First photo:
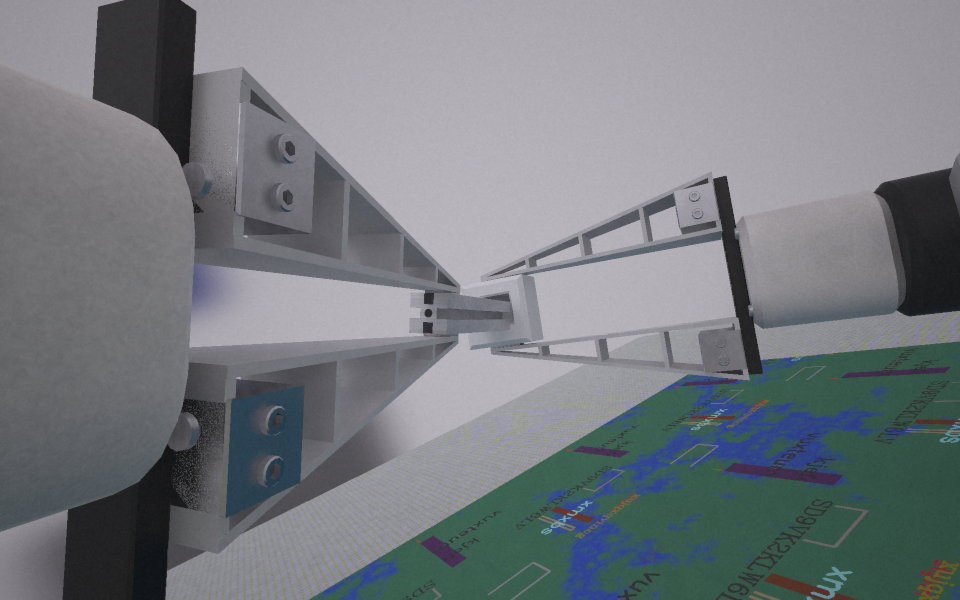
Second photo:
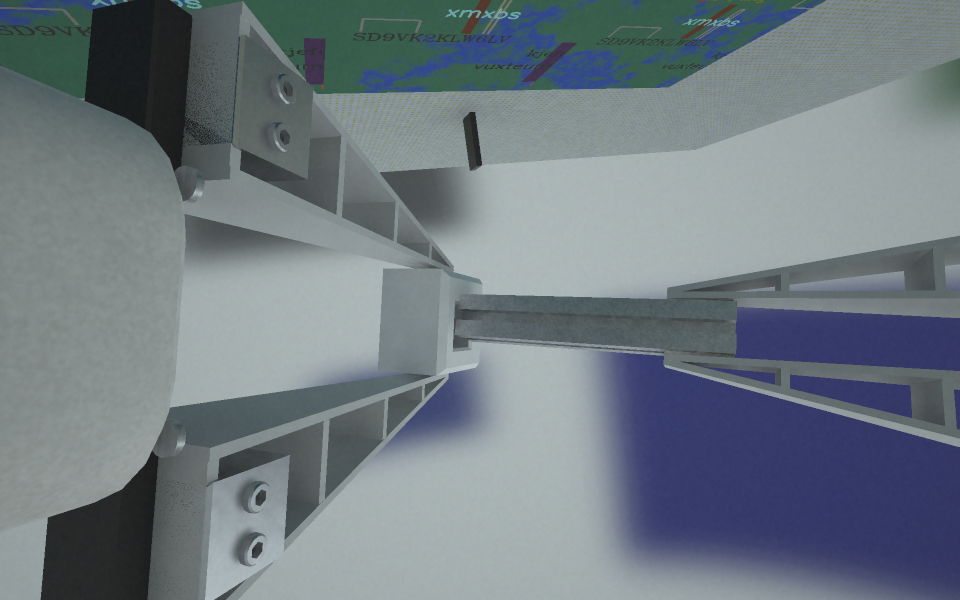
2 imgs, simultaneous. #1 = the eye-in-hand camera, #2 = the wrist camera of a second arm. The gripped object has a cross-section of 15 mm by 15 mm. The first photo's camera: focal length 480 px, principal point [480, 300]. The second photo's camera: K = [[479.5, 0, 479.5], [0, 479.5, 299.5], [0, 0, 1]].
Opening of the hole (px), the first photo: [496, 310]
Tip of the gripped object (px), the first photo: [496, 315]
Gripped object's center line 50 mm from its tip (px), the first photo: [464, 314]
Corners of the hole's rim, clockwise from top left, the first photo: [481, 297], [508, 293], [512, 322], [485, 326]
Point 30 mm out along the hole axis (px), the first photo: [475, 309]
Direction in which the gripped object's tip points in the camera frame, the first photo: [0.32, 0.04, 0.95]
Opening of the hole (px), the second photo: [463, 326]
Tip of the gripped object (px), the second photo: [466, 318]
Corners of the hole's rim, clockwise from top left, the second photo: [456, 303], [472, 305], [470, 347], [454, 348]
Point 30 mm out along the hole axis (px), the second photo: [543, 330]
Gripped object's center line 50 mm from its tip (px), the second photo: [602, 325]
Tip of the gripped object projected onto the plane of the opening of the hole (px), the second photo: [464, 318]
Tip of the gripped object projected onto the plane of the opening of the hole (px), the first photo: [497, 315]
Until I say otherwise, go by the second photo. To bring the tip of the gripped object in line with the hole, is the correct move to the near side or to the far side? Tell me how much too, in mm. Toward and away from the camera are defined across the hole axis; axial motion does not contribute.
Near side, 0.1 mm
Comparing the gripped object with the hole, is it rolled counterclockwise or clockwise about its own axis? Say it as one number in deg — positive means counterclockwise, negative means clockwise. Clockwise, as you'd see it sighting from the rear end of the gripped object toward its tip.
-11
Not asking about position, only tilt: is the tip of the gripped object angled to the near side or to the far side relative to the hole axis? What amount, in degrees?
Far side, 4°
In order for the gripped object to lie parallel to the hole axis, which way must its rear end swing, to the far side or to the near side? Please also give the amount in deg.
Far side, 4°
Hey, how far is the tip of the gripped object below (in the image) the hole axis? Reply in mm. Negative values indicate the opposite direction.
-3.0
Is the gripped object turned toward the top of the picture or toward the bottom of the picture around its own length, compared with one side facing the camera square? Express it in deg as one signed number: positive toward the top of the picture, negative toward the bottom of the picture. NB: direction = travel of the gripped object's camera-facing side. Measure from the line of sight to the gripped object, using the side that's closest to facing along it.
11
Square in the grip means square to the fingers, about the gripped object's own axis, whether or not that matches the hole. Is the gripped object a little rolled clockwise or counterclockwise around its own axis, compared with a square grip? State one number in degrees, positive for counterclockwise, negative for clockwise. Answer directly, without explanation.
0
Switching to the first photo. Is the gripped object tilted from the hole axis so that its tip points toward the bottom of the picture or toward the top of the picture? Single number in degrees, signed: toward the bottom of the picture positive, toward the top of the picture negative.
1
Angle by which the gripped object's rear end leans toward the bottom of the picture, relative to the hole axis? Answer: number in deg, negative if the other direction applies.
-1
